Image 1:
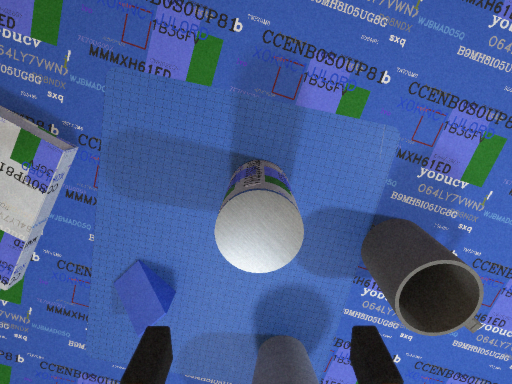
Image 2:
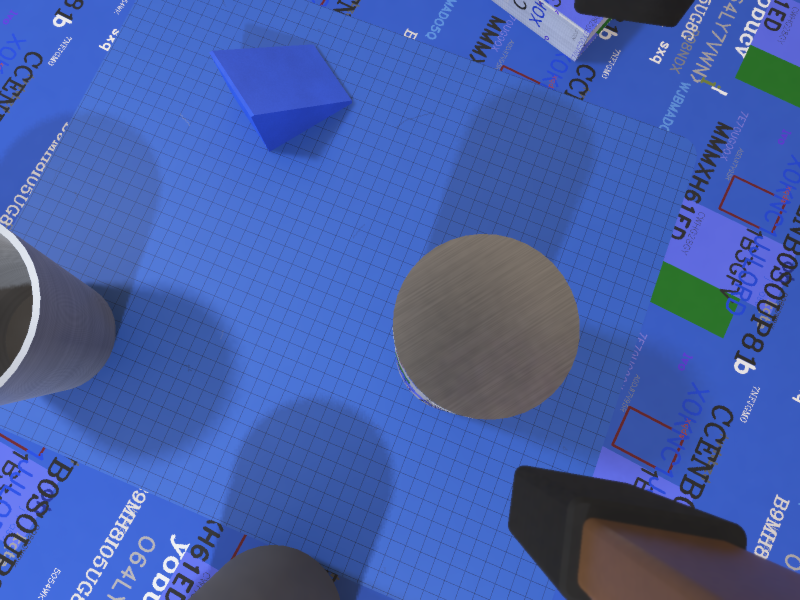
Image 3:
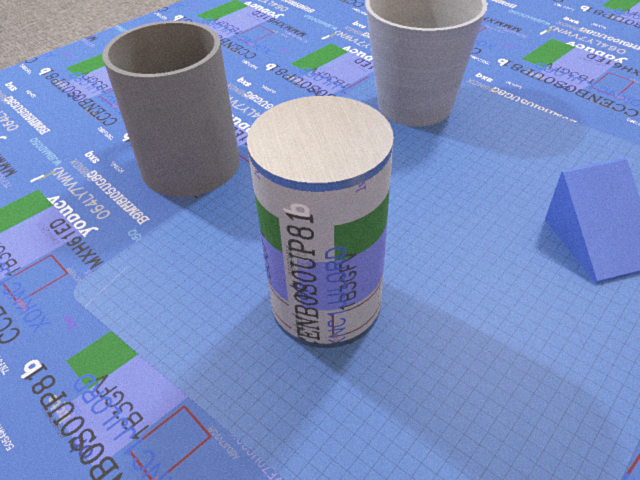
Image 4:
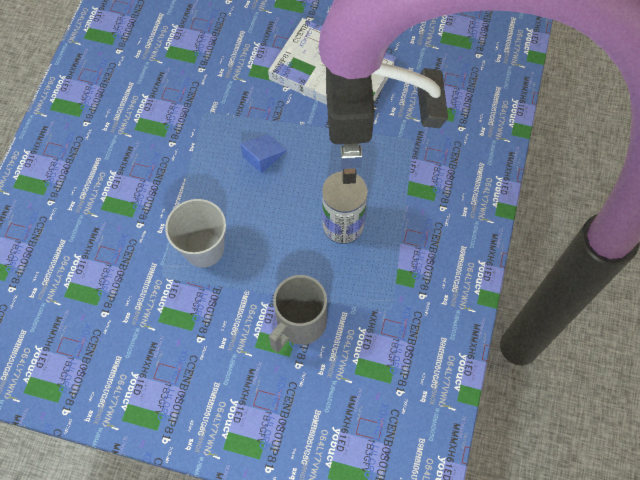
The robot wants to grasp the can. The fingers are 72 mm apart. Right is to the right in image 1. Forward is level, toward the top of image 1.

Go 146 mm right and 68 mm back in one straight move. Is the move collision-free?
Yes
